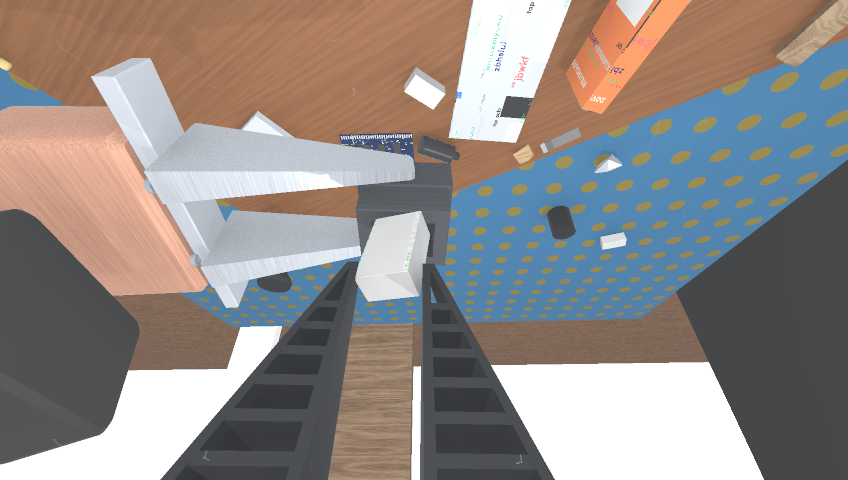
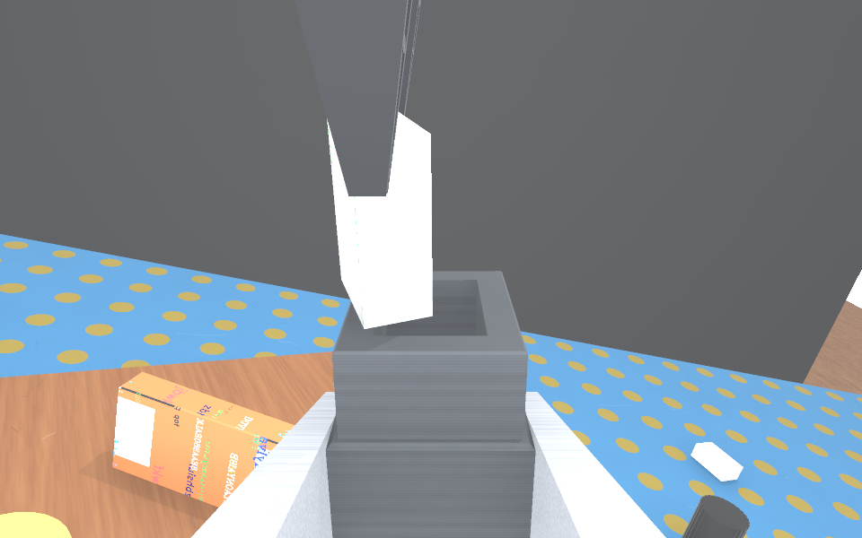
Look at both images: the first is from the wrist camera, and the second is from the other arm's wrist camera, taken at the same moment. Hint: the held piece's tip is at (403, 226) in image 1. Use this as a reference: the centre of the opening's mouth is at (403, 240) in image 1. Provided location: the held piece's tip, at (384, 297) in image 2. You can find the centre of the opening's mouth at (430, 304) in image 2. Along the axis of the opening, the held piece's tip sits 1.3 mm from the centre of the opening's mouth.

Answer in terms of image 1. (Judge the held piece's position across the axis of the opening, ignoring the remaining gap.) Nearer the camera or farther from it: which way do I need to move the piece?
Farther from it.

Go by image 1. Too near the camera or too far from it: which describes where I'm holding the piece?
Too near the camera.

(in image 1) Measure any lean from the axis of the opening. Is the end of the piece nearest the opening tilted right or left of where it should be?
right

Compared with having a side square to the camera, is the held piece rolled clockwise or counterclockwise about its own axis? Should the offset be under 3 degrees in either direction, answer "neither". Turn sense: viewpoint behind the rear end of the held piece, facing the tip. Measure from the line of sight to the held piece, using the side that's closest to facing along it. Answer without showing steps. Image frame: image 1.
Counterclockwise

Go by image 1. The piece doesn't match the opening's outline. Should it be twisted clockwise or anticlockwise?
clockwise

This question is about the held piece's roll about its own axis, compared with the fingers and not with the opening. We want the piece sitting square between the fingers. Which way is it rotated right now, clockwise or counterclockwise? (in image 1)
Right now it's rotated counterclockwise, by 20°.

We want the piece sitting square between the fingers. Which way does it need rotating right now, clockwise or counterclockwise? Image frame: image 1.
It needs rotating clockwise, by 20°.

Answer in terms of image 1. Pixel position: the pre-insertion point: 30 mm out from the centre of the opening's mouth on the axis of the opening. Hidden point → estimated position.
(398, 309)

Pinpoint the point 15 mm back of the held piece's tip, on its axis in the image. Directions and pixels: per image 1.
(394, 257)

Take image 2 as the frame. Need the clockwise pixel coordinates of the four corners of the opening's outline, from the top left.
(385, 280), (476, 279), (487, 335), (372, 335)

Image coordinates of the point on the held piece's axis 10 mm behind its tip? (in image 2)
(381, 238)

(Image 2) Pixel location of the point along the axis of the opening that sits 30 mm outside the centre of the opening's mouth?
(429, 106)

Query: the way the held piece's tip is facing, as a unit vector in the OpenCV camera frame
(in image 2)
[0.02, 0.89, 0.45]

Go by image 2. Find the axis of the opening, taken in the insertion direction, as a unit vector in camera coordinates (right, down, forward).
[0.01, 0.94, 0.34]

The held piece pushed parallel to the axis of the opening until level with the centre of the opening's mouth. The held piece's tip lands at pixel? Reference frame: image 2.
(384, 304)

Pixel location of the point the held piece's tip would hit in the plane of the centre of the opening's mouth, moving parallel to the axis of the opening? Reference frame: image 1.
(403, 224)

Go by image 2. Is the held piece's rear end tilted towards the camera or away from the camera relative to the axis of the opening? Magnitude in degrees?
7 degrees towards

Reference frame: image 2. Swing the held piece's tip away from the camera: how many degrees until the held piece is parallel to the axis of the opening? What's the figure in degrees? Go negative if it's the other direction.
-7
